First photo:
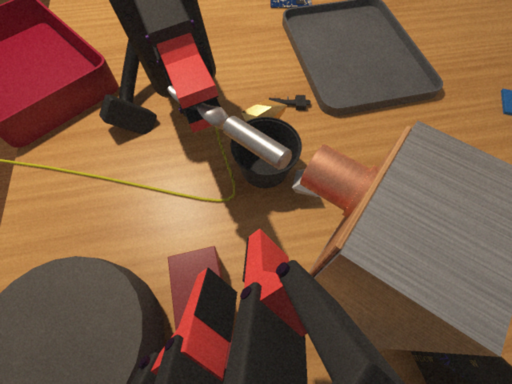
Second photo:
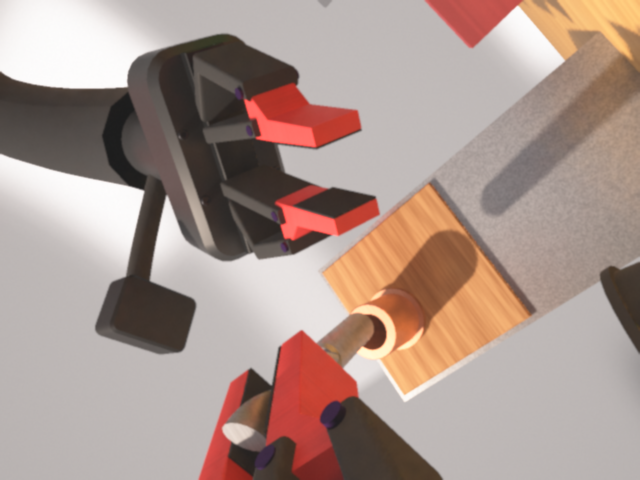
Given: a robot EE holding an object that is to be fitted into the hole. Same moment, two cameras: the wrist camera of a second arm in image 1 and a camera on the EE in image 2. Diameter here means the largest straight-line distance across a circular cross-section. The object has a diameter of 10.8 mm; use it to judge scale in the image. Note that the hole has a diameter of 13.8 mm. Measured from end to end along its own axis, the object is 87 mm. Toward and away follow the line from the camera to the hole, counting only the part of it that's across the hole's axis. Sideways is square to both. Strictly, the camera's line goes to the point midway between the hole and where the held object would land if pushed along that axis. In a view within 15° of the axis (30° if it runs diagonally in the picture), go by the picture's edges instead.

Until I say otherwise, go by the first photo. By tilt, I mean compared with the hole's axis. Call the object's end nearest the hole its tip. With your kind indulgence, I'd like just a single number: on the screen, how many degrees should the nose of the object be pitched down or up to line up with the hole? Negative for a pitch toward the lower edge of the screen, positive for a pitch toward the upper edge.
+2.1°
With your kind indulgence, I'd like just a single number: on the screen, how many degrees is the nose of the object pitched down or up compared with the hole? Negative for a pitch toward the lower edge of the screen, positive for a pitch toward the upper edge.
-2.1°
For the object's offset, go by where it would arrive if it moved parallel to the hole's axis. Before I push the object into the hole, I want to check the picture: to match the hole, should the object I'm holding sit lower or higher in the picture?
higher
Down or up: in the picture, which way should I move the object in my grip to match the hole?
up
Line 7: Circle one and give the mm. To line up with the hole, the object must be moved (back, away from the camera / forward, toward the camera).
Forward, toward the camera, 1.9 mm
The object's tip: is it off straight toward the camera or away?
Toward, by 11.0°.
